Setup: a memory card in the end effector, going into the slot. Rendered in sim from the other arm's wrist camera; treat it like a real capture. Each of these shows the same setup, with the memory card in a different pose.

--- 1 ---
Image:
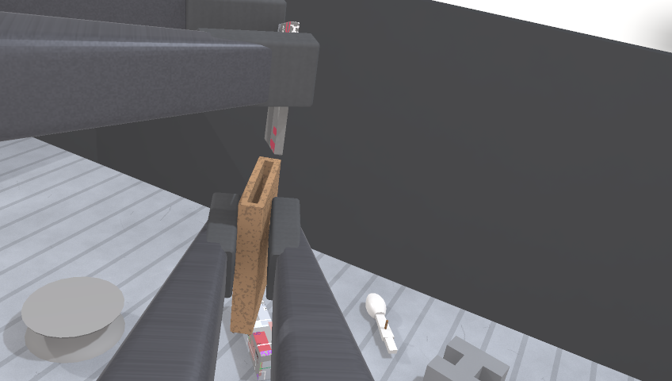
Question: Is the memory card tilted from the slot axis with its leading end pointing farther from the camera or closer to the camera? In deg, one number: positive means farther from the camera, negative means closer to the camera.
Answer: -17
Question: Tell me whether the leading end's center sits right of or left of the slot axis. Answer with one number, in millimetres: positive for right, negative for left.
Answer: 2.2
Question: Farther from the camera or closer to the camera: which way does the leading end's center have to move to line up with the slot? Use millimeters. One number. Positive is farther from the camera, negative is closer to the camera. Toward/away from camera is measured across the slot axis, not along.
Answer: 0.4
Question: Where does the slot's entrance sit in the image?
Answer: [261, 180]
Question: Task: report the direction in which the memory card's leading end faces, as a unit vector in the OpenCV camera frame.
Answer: [-0.15, 0.97, 0.21]

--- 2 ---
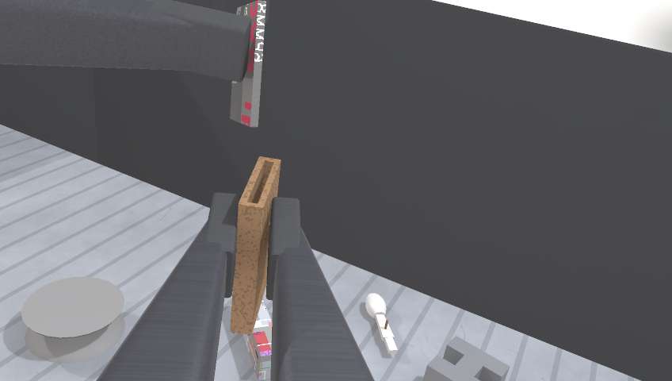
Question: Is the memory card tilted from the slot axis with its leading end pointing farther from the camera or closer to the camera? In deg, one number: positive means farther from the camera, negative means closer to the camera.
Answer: -19
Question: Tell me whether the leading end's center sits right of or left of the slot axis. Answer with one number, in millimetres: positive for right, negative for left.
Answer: -6.2
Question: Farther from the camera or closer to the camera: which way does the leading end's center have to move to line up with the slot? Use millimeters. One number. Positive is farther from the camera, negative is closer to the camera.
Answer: -11.2
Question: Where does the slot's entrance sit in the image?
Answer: [261, 180]
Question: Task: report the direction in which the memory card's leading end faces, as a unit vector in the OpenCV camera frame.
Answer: [-0.09, 0.98, 0.18]
